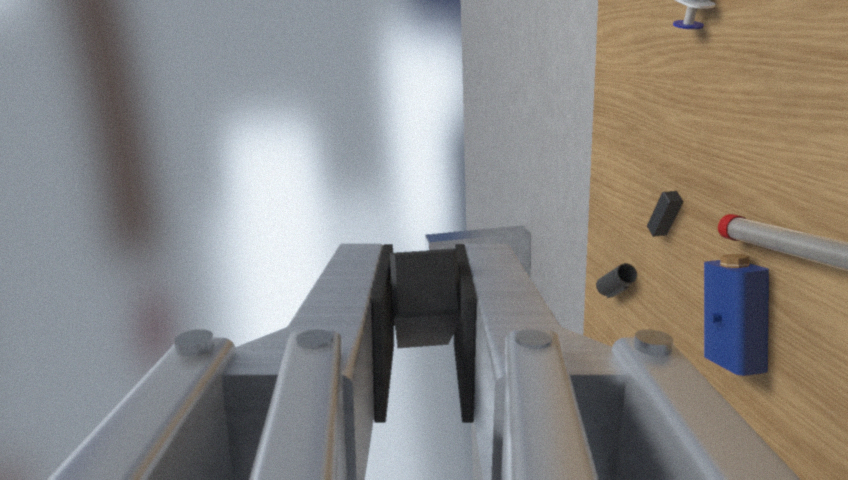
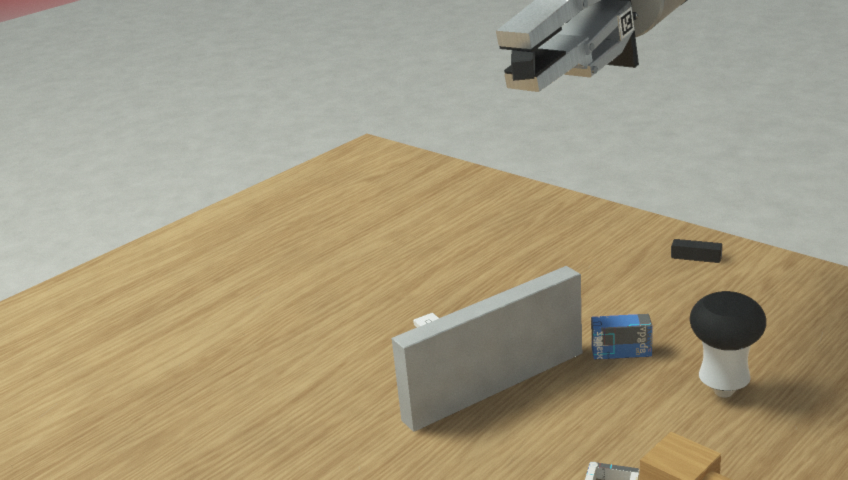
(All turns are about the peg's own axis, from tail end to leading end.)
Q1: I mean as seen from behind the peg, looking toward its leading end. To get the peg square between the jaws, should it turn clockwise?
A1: Yes
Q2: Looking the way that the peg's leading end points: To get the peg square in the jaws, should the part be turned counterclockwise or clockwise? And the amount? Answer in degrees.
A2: Clockwise, 4°
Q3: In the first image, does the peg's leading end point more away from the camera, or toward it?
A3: Away
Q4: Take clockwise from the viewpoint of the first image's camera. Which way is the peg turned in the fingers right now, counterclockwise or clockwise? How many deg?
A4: Counterclockwise, 4°
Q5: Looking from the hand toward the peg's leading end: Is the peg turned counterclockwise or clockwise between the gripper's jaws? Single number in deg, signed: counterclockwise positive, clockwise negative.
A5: +4
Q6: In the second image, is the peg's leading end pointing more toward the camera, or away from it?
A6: Toward
